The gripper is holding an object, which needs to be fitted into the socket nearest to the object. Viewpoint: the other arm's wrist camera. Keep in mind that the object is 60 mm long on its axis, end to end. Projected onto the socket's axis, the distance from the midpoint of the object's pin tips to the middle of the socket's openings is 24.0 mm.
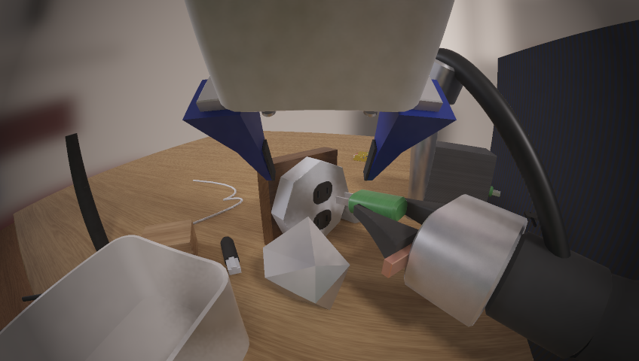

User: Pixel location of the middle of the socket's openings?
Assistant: (323, 192)
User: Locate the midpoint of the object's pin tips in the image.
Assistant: (340, 197)
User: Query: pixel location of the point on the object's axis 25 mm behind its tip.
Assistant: (364, 202)
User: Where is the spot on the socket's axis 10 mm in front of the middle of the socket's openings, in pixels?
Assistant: (330, 195)
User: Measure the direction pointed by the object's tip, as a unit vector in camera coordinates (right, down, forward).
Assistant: [-0.73, -0.13, 0.67]
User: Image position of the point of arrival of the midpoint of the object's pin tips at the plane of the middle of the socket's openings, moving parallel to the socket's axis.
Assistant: (321, 190)
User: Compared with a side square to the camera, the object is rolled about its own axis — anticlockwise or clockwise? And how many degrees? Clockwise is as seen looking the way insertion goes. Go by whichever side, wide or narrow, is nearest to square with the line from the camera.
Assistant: 25° anticlockwise
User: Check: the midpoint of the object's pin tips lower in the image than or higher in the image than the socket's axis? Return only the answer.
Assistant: higher
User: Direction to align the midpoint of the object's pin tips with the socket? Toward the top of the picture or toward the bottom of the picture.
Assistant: down
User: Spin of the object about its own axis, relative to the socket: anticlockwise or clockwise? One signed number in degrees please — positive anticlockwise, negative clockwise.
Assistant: 0
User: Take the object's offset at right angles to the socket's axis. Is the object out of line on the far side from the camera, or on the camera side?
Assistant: On the camera side, 3.6 mm.
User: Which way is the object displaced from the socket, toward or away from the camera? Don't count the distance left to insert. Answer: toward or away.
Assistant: toward
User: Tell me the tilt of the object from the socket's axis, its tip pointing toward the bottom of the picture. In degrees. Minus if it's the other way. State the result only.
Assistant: 7
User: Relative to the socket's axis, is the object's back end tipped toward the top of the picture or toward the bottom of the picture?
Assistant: up
